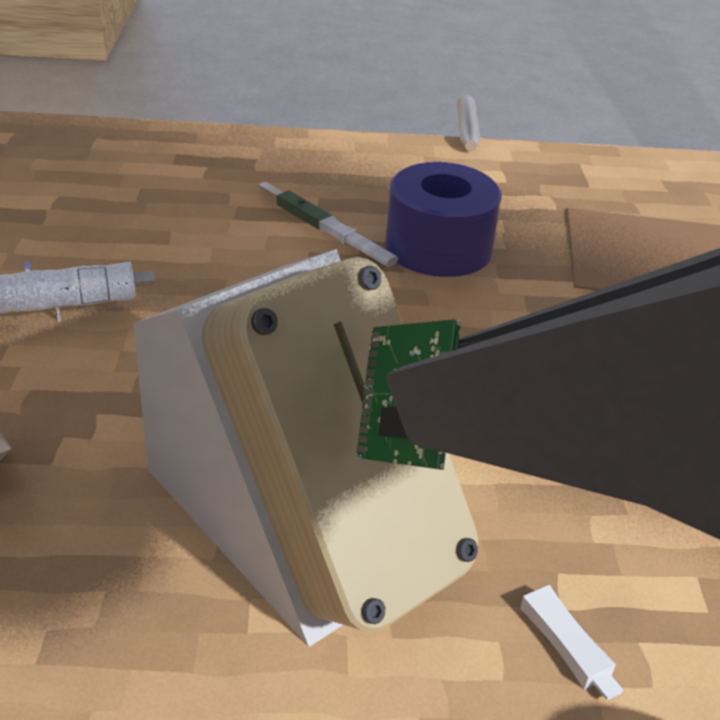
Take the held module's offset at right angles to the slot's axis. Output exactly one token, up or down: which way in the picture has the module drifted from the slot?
down

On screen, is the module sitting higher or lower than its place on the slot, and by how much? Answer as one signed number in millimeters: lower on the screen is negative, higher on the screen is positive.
-2 mm

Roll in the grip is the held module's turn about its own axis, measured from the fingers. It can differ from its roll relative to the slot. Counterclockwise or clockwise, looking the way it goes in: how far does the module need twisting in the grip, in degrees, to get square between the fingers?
counterclockwise, 30 degrees

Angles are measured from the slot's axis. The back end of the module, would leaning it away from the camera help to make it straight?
Yes

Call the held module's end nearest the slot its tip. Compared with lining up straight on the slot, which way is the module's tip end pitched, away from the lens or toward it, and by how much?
Away from the lens, 5°

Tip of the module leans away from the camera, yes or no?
Yes

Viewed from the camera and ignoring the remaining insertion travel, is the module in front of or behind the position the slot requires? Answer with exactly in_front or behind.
in_front

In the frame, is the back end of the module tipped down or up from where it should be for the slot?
down

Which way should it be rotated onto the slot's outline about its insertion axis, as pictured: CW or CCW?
CCW
